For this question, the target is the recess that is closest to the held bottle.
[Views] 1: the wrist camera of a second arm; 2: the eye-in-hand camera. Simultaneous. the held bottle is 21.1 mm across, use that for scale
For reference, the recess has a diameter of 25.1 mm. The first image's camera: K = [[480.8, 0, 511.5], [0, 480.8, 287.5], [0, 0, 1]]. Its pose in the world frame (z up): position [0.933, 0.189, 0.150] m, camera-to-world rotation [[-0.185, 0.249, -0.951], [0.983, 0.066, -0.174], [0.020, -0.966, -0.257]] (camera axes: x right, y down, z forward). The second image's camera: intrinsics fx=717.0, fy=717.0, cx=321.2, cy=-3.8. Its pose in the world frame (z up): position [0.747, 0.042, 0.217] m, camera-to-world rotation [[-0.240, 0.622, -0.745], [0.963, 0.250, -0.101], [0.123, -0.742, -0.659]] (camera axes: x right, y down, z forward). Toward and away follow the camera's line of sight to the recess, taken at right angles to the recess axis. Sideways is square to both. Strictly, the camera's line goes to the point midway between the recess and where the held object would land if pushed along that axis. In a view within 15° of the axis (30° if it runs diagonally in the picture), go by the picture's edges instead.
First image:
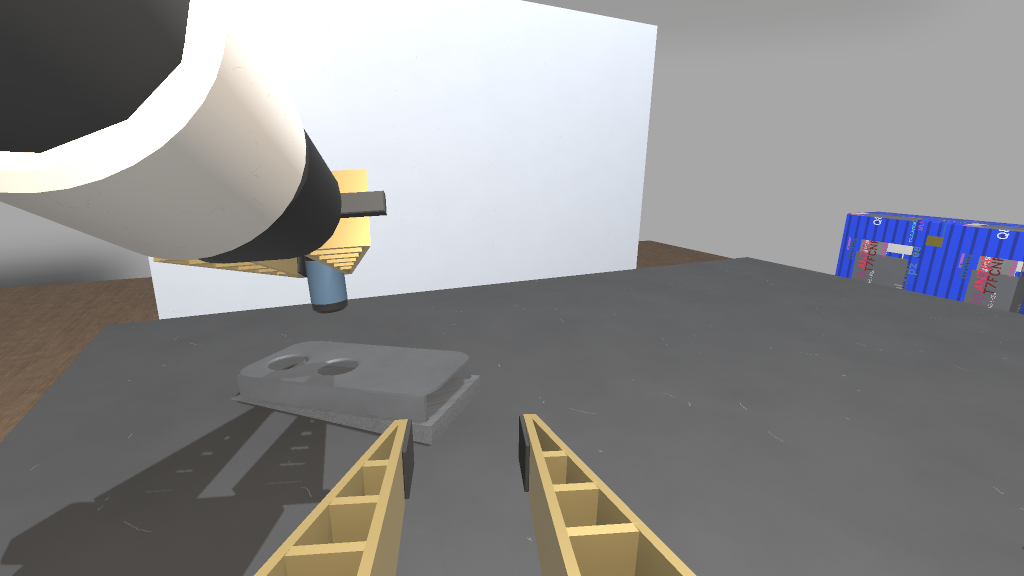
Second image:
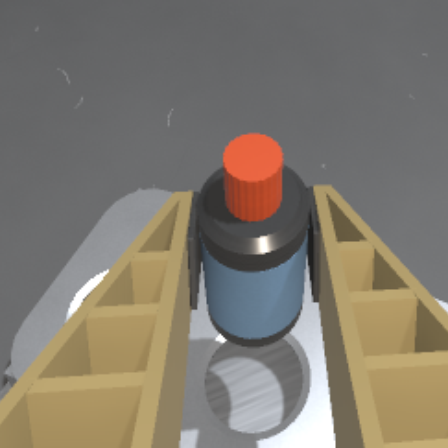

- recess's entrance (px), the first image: [338, 366]
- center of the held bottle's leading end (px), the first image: [330, 309]
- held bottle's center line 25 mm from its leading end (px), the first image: [325, 269]
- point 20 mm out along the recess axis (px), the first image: [333, 336]
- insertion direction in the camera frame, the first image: [0.05, 0.97, 0.23]
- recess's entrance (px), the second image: [254, 377]
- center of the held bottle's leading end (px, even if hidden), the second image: [255, 303]
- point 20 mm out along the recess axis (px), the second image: [253, 341]
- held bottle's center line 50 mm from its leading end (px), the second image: [253, 165]
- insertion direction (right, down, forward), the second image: [-0.05, 0.77, 0.64]
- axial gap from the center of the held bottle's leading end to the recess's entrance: 37.5 mm
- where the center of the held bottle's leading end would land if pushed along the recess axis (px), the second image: [256, 375]
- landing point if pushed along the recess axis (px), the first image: [339, 366]

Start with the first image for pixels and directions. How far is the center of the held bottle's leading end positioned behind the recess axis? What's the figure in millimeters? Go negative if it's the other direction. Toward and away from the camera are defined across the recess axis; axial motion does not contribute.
0.3

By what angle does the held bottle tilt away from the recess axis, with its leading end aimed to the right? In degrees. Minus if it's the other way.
0
